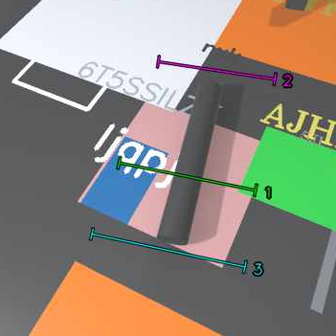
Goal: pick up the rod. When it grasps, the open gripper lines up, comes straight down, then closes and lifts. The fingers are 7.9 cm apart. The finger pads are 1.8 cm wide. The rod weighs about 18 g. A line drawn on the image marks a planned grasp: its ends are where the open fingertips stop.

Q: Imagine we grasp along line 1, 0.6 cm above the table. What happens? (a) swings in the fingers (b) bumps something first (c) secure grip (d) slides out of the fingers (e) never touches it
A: c
